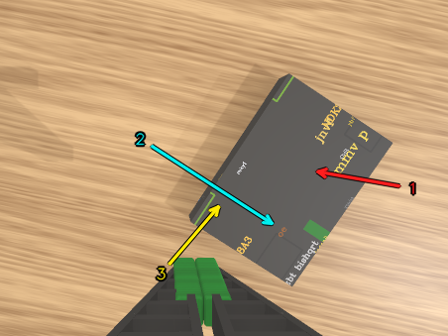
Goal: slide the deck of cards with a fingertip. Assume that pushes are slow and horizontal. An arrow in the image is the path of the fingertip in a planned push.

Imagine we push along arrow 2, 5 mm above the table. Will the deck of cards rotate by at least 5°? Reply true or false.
true

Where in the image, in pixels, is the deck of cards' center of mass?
(285, 180)

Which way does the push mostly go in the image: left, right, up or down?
right

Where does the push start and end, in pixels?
From (152, 146) to (271, 223)
